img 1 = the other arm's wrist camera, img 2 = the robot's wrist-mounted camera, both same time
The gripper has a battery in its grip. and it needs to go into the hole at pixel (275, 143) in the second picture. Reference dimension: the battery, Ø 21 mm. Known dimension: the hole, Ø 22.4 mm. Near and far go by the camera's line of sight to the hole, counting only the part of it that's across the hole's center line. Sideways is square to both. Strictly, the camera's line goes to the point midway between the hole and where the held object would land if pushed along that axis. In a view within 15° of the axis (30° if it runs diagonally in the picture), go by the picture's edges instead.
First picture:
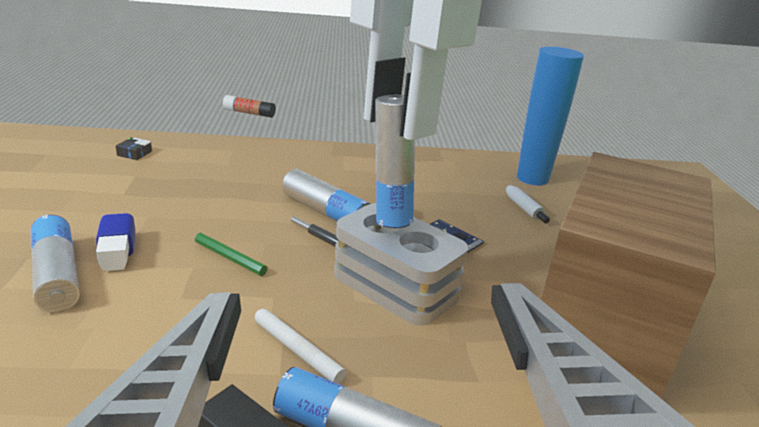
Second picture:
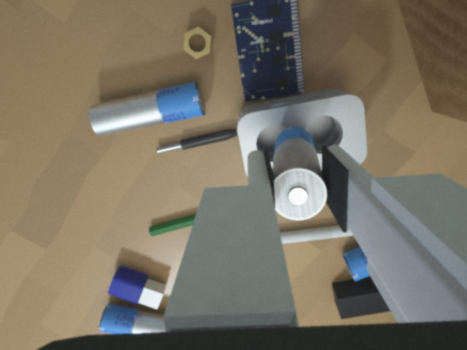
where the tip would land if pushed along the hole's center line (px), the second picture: [292, 142]
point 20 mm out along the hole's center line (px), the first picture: [385, 192]
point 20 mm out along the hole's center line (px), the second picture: [278, 153]
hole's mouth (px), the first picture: [382, 223]
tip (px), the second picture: [294, 145]
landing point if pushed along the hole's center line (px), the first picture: [393, 230]
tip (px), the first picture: [394, 220]
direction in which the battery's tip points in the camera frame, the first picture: [0.00, 0.91, 0.42]
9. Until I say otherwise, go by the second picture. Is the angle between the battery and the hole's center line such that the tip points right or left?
right
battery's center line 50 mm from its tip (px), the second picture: [296, 176]
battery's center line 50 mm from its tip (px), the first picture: [395, 136]
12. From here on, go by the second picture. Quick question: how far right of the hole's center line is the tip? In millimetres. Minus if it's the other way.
9
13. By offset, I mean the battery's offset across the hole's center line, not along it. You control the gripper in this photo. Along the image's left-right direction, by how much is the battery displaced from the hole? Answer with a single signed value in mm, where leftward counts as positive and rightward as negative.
-9 mm
